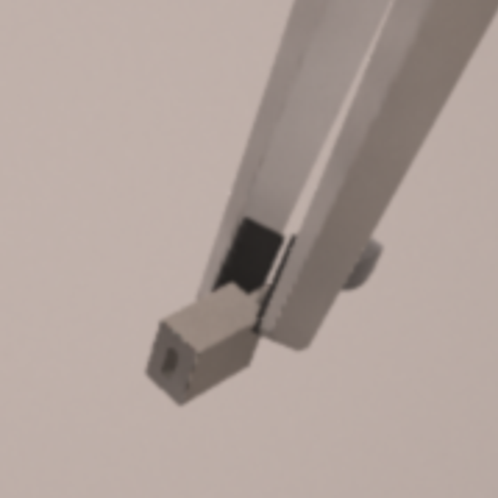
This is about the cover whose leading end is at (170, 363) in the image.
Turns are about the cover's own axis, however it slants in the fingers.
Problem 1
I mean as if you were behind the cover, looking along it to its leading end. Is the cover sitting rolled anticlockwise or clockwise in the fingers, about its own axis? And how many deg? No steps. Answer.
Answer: 23° anticlockwise
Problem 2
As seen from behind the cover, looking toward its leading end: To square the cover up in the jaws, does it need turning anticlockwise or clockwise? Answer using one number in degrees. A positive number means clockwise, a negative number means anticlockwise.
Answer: 23
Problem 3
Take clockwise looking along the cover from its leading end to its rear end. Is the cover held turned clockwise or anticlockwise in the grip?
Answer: clockwise
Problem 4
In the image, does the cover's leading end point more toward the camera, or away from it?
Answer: toward
